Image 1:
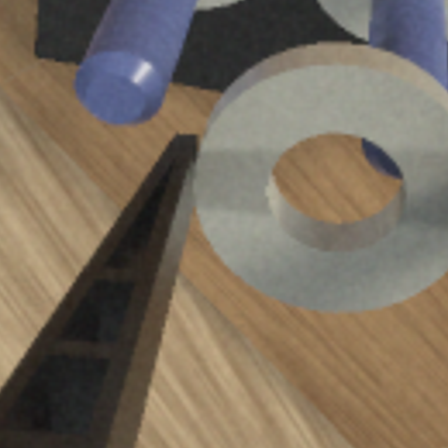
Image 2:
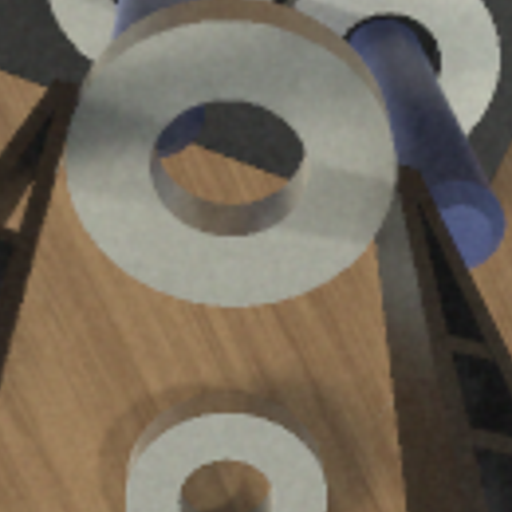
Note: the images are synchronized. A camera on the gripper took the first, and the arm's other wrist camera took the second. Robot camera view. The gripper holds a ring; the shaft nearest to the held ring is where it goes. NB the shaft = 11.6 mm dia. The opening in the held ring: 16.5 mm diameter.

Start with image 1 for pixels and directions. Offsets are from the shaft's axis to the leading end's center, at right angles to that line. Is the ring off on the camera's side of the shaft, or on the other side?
the other side
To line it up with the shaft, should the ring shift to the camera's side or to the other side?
the camera's side
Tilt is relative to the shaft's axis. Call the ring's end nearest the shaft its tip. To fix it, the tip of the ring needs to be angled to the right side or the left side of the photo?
It needs to be angled to the right side.
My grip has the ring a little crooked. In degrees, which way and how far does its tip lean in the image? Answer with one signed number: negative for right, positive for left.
1.8°
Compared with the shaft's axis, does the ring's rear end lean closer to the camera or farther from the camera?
Closer
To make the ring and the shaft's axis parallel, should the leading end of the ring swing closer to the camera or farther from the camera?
Closer
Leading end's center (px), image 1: (337, 166)
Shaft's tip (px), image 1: (407, 154)
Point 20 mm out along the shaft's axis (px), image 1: (406, 273)
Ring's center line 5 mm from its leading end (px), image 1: (336, 189)
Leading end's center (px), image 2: (230, 139)
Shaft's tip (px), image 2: (152, 119)
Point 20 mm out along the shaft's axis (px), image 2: (147, 210)
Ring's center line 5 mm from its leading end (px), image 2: (229, 165)
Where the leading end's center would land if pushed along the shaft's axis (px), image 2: (229, 129)
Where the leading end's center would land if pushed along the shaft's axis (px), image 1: (338, 154)
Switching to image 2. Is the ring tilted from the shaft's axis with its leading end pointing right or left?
Right
